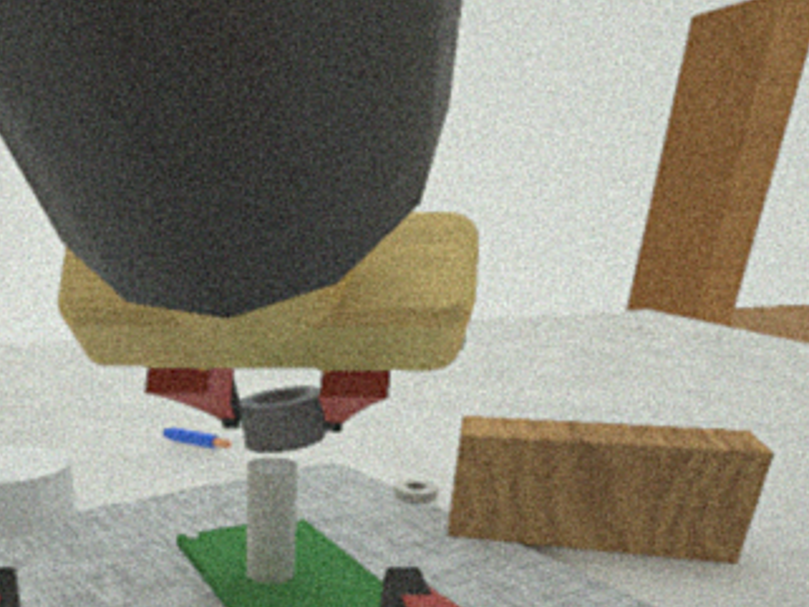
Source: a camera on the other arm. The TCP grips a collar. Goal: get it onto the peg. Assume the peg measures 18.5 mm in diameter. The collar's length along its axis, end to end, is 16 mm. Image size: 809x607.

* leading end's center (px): [285, 441]
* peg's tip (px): [272, 464]
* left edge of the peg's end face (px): [247, 464]
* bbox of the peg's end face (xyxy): [247, 457, 298, 473]
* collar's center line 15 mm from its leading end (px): [280, 399]
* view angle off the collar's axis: 75°
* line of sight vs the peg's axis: 72°
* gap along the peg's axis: 9.4 mm
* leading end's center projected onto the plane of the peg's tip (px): [284, 466]
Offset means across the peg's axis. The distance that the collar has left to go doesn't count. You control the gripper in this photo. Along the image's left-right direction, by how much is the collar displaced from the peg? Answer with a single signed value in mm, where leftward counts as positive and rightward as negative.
-4.3 mm
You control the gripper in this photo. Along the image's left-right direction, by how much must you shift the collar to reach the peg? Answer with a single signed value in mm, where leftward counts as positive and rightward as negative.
+4.3 mm
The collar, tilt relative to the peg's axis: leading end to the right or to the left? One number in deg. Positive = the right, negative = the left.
8
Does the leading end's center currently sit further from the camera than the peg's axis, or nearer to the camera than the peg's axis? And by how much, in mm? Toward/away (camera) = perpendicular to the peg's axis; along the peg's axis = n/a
Unclear from this view: somewhere between 3.0 mm nearer and 9.0 mm further. I'd look again from closer, or from another side.
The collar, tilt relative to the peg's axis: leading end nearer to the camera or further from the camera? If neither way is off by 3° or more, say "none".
none
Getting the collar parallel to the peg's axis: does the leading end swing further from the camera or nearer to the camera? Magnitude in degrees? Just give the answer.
further, 1°
